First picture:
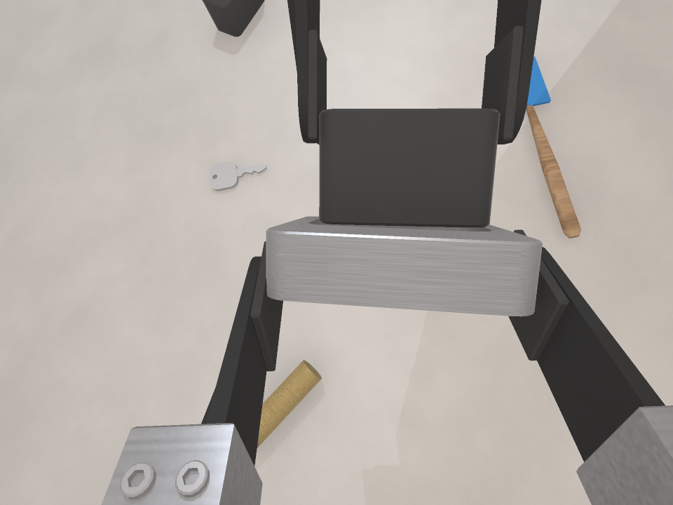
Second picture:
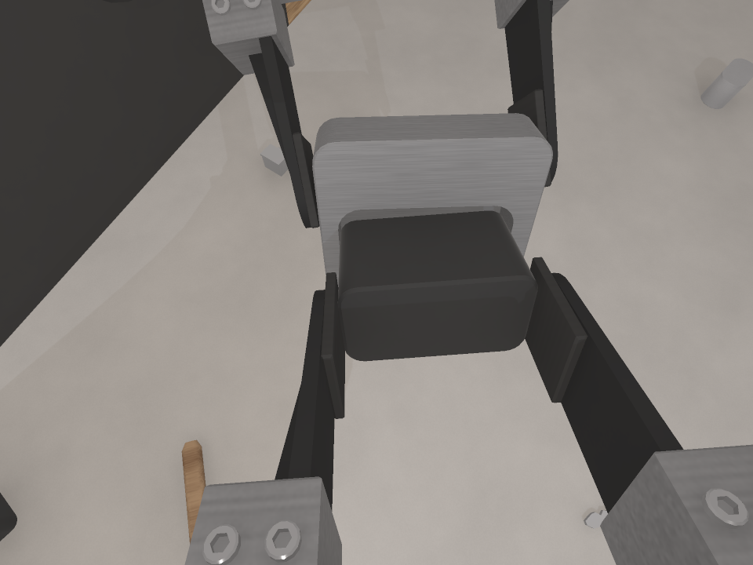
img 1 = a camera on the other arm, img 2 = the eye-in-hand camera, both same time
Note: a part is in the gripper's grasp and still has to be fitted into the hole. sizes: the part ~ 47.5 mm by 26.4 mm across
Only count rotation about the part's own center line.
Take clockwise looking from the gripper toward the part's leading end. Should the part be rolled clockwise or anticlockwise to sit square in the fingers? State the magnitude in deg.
0 degrees

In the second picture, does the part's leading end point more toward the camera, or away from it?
Away
